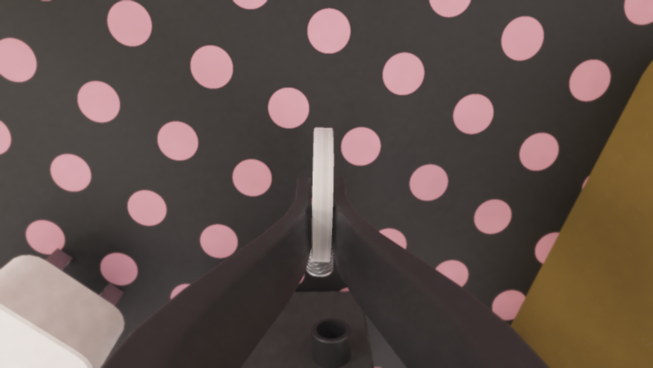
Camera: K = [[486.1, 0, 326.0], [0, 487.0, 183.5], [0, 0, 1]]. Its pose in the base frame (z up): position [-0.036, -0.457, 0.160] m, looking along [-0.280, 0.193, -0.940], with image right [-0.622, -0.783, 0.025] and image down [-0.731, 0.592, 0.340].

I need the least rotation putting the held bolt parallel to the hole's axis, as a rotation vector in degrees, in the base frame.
[2, 3, 2]
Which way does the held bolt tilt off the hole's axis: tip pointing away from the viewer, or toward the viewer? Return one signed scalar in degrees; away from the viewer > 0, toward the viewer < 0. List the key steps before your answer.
If it were straight, the held bolt would be seen about 60° from end-on
It's seen about 56° from end-on
Its back end leans 60 - 56 = 4° toward the viewer, so its tip points away from the viewer
So: 4
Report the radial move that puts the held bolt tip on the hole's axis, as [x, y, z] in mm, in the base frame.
[-2.0, -2.6, 1.4]
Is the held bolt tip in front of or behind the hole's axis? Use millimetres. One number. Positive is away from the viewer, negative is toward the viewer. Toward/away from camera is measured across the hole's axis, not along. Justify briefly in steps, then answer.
Tip at (319, 269), hole at (331, 329)
Gap along the axis ≈ 19.6 mm
Pushed straight in, it lands at (320, 326)
Its miss has a component of 2.8 px away from the viewer
Scale that way ≈ 2.05 px/mm
Offset = 2.8 / 2.05 = 1.4 mm
So: 1.4
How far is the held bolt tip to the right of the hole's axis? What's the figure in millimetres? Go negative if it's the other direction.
-3.3
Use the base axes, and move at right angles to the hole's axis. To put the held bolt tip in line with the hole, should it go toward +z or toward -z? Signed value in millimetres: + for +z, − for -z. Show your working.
Move to the right ≈ 3.3 mm, along [-0.62, -0.79, 0.02]
Move away from the viewer ≈ -1.4 mm, along [-0.01, -0.01, -1.00]
z: 3.3 × 0.02 + -1.4 × -1.0 = 1.5 mm
So: 1.5
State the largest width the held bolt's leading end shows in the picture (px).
26 px
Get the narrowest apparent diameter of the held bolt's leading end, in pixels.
15 px
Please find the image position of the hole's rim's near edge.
(331, 338)
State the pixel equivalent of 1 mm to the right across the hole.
3.3
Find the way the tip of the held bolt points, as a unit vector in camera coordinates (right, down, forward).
[-0.03, 0.92, 0.40]
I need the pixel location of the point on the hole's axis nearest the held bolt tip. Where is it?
(331, 271)
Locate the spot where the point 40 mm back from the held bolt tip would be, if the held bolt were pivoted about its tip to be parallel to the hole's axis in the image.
(317, 134)
